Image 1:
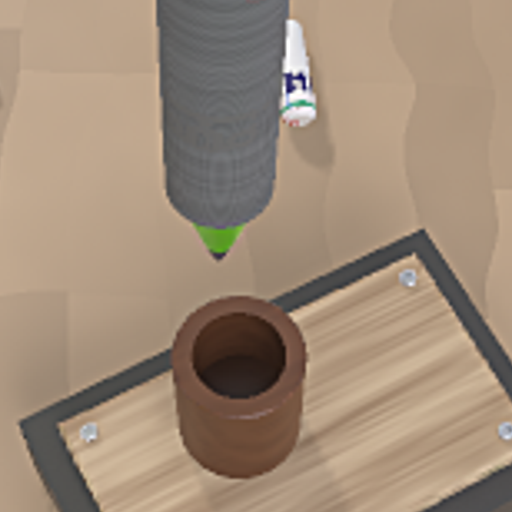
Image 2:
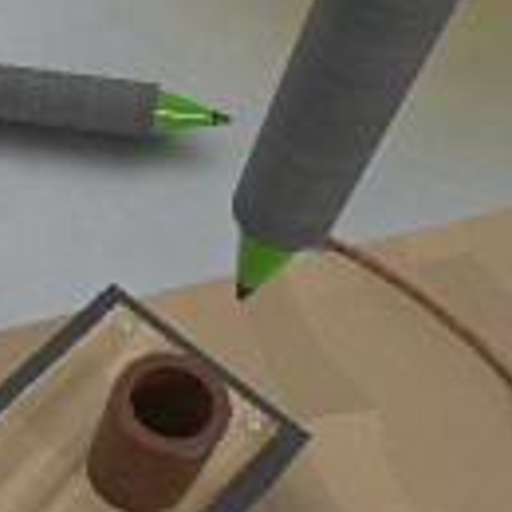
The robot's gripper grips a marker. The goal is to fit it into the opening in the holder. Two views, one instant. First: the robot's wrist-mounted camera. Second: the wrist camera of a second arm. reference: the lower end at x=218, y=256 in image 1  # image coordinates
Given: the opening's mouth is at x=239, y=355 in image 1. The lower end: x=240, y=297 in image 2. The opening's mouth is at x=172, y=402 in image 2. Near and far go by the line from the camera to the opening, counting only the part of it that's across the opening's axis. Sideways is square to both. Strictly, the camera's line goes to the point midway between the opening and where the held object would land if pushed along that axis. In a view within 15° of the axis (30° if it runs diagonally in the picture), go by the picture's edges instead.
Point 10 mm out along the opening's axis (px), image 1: x=239, y=333
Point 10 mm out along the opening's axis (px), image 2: x=183, y=380
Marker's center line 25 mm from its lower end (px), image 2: x=280, y=214
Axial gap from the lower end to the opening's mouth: 40.8 mm
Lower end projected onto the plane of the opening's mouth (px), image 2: x=186, y=398
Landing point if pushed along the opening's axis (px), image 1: x=221, y=355

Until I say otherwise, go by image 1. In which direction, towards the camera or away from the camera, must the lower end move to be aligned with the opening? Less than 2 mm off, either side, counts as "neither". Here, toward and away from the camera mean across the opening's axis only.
neither

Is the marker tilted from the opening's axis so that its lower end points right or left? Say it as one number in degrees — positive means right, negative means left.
-1

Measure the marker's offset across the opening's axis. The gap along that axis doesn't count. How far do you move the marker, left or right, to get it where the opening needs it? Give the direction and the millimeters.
3.5 mm right

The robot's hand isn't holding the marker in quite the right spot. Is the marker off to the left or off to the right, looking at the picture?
It's off to the left.

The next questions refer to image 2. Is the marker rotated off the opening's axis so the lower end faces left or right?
Right
